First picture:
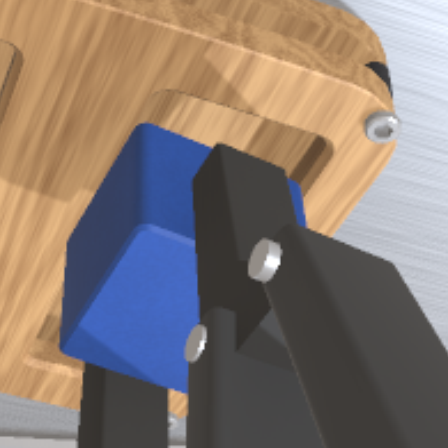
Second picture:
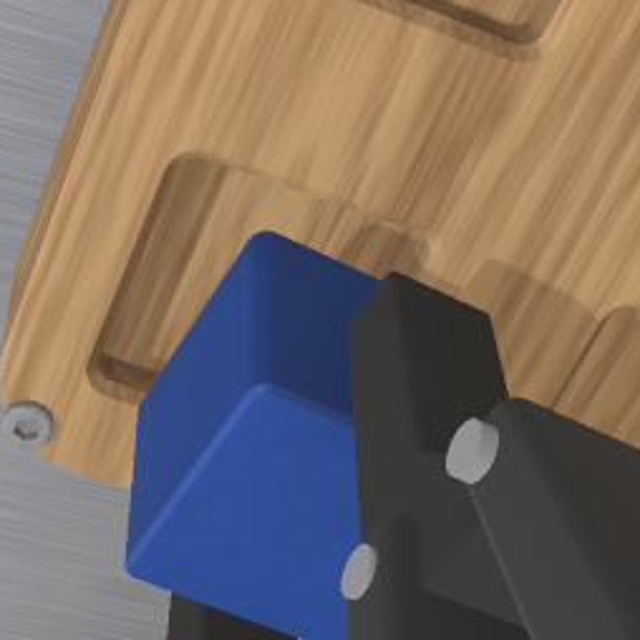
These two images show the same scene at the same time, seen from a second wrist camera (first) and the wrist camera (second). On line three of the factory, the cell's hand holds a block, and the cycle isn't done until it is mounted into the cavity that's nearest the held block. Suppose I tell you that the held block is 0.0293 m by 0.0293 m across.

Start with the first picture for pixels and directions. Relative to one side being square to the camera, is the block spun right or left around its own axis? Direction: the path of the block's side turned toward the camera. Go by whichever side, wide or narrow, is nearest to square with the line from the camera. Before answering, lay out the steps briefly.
Across its leading end, its midline runs from (103, 185) to (256, 242)
Square to the camera, that would run from (95, 218) to (267, 211)
So it's rolled about 29° right
So: right

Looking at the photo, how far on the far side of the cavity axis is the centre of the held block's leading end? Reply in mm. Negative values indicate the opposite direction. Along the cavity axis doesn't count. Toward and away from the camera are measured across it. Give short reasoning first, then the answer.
The first picture: leading end at (181, 214), cavity at (212, 178)
The second picture: leading end at (312, 373), cavity at (261, 315)
Let g be the gap along the axis, d the offset away from the first picture's camera, and s the offset to the right in the first picture
s ≈ -5.0 mm
In the first picture it looks 6.0 mm out along the axis: 0.73 g + 0.69 d + 0.01 s = 6.0
In the second picture it looks 6.8 mm out along the axis: 0.51 g - 0.86 d - 0.1 s = 6.8
Solving: g = 9.7 mm, d = -1.5 mm
So: -1.5

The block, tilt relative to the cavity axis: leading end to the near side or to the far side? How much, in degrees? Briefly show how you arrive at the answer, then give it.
Leading end at (181, 214)
20 mm back along its center line: (184, 301)
If it were straight, that would be at (177, 313)
The difference has a component of 11.1 px to the near side
At about 3.96 px/mm, that's 11.1 / 3.96 = 2.8 mm
Its tail end leans asin(2.8 / 20) = 8° that way, so its leading end points to the far side
So: 8 deg to the far side

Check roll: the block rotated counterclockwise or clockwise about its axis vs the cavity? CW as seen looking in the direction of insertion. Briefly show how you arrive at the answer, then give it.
Across its leading end, its midline runs from (103, 185) to (256, 242)
Matched to the cavity, that would run from (99, 192) to (260, 236)
So it's rolled about 6° clockwise
So: clockwise
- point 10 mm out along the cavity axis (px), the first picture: (212, 222)
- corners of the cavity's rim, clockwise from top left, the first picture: (159, 92), (331, 145), (257, 251), (101, 209)
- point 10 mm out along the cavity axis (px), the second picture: (266, 362)
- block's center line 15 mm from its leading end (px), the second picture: (314, 468)
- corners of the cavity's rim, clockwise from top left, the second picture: (184, 156), (439, 245), (329, 454), (92, 381)
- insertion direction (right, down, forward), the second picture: [-0.04, -0.60, 0.80]
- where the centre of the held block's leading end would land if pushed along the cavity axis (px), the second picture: (305, 326)
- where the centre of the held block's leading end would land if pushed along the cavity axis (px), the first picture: (183, 171)
